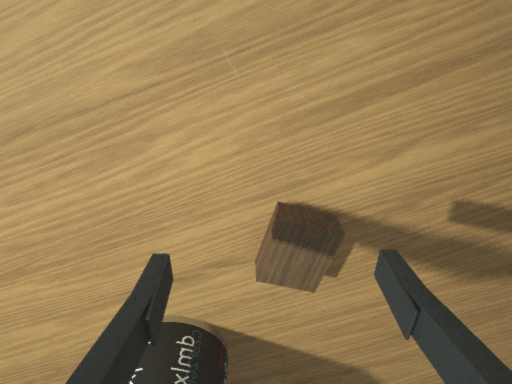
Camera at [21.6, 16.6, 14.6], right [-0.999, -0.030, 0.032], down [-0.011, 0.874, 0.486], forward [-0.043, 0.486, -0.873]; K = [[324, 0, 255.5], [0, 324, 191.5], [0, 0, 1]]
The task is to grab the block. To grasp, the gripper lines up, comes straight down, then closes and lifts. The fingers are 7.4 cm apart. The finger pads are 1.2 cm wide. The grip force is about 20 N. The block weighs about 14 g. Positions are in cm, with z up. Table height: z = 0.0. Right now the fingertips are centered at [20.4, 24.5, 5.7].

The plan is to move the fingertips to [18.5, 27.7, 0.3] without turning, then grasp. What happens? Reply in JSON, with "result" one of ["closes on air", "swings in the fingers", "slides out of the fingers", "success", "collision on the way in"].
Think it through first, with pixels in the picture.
Open fingertips: [230, 244] and [362, 241]
Their height above the table: 0.3 cm
Way in: clear.
The fingers overlap it by 1.5 cm from their tips.
Width at the pads: 3.8 cm
Once gripped, the pads press on it about 15° from head-on.
Weight: about 14 g
Center of mass: [296, 248], 0.1 cm horizontally from the middle of where it's gripped
The pads can hold that.
Answer: {"result": "success"}
